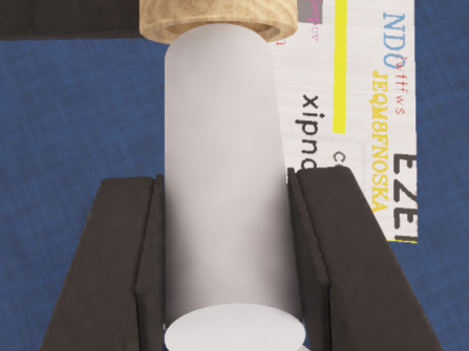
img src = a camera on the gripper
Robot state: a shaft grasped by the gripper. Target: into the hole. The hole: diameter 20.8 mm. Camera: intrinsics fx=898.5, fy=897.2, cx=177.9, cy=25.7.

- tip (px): (218, 62)
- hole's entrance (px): (218, 33)
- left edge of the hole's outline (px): (163, 34)
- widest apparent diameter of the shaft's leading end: 107 px
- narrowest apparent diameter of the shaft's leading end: 73 px
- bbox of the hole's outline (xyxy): [163, 22, 273, 43]
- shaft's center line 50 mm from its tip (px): (233, 311)
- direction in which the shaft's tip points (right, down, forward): [-0.01, -0.70, 0.72]
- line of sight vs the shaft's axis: 46.7°
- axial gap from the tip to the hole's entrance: 6 mm
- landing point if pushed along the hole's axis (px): (217, 30)
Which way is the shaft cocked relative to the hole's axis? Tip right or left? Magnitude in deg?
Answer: left, 1.8°
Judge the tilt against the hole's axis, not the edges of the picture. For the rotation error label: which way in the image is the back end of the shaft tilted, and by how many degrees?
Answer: Right, 1.8°
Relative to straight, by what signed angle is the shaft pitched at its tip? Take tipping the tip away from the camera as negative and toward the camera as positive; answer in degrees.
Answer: -34.2°
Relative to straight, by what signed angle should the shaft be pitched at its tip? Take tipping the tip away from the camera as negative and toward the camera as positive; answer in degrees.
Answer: +34.2°
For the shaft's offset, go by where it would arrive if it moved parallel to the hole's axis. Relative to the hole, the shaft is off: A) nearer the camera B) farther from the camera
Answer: A
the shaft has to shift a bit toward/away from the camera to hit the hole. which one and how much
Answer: away, 3 mm
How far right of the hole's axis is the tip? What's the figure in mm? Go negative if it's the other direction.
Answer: 0
